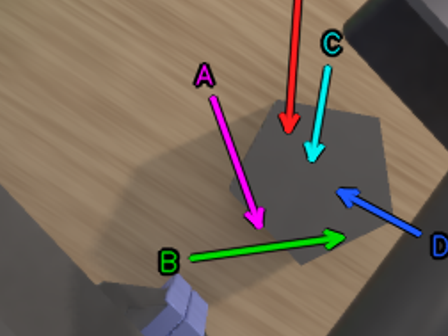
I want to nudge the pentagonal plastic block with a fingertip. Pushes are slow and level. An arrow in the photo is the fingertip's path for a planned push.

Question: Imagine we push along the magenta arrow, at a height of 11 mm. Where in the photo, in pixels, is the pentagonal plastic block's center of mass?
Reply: [311, 176]

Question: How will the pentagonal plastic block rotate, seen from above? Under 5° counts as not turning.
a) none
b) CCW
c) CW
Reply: b
